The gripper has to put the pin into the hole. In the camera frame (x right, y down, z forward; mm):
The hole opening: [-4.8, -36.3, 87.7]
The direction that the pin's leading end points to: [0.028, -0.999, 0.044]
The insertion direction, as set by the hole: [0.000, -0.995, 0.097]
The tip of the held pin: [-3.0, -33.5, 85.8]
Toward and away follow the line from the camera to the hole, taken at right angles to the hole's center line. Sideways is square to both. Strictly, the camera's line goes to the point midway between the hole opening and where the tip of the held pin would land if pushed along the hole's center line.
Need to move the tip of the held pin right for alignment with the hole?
no
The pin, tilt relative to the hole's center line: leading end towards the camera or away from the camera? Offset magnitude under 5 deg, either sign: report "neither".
neither
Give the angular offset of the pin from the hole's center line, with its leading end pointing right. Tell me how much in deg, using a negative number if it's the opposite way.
1
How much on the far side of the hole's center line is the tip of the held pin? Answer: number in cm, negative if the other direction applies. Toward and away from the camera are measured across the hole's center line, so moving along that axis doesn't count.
-0.2
